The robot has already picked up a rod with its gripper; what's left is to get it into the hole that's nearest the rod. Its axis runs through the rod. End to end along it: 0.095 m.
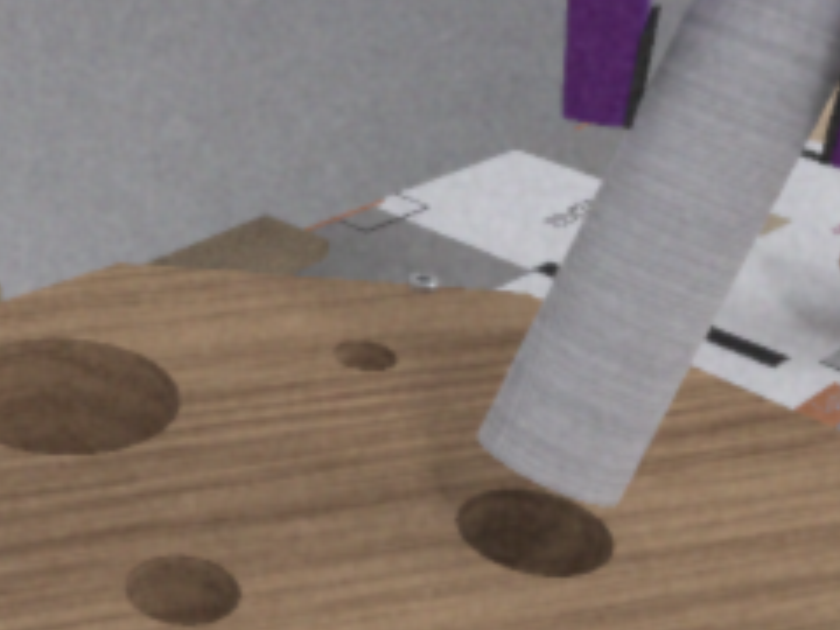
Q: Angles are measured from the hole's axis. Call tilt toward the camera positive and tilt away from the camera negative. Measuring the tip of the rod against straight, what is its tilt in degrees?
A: +16°
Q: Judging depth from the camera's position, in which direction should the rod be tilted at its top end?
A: Toward the camera's position
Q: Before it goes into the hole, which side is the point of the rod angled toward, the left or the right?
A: It's angled toward the left.
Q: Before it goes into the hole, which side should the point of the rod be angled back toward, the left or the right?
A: It should be angled back toward the right.
